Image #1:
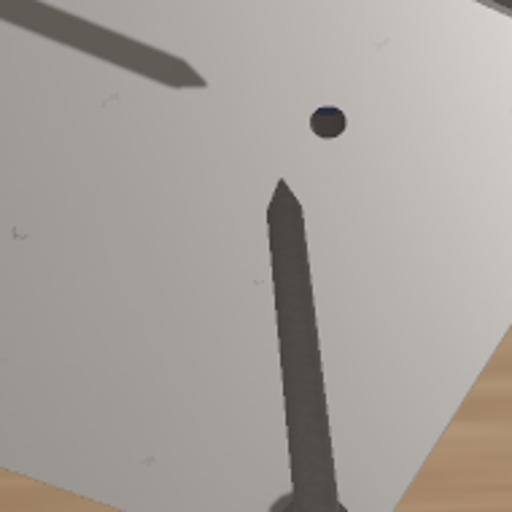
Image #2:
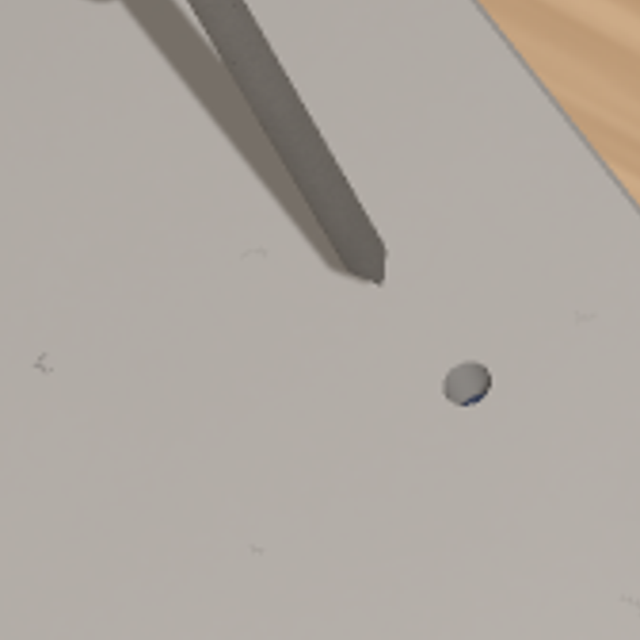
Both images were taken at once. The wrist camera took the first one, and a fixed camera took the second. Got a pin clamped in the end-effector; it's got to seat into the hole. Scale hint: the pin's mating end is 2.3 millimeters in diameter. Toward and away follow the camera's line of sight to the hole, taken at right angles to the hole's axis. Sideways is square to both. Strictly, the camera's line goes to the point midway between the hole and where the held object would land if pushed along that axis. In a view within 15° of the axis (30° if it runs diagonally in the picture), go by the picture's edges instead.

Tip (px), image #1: (281,180)
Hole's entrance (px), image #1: (328,122)
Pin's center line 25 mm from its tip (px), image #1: (310,448)
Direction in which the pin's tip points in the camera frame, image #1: [-0.13, -0.50, 0.86]
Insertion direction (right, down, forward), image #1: [-0.06, -0.41, 0.91]
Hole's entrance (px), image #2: (467,383)
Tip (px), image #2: (380,282)
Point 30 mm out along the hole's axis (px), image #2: (326,81)
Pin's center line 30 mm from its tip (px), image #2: (231,28)
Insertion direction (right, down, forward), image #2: [0.20, 0.48, 0.85]
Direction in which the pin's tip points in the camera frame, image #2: [0.19, 0.38, 0.90]
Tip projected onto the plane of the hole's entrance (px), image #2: (417,360)
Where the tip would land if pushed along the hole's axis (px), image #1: (281,122)

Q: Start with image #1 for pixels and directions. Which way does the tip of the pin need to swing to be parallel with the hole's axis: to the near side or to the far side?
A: Far side

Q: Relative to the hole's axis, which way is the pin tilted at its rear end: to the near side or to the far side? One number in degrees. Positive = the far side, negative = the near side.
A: 5

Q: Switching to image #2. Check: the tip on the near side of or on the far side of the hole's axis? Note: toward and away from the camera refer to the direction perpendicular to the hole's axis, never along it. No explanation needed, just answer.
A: Far side

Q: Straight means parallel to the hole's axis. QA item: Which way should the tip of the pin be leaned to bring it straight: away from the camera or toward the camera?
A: The tip should be leaned 6° toward the camera.

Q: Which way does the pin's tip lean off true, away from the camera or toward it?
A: Away
